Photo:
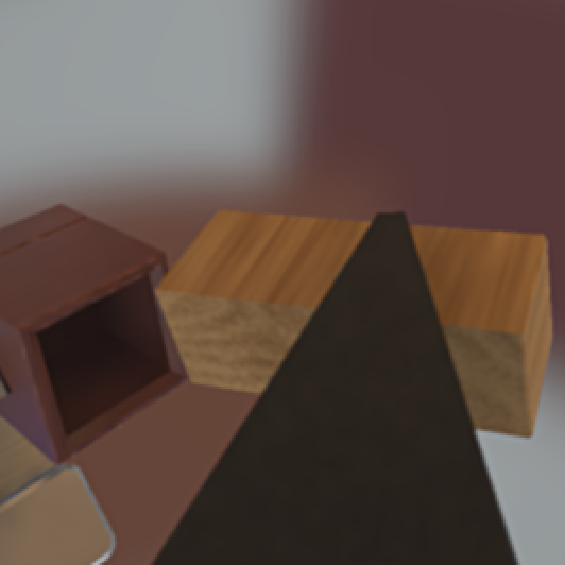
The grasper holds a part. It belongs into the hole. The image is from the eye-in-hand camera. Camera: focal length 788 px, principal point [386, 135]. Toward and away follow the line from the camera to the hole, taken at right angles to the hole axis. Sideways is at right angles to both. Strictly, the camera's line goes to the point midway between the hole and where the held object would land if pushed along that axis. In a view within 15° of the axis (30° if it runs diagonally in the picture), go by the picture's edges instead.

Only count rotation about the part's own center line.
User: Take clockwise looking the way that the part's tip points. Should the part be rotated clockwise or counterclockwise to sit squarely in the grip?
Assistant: clockwise
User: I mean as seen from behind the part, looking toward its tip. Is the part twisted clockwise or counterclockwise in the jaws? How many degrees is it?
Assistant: 10° counterclockwise
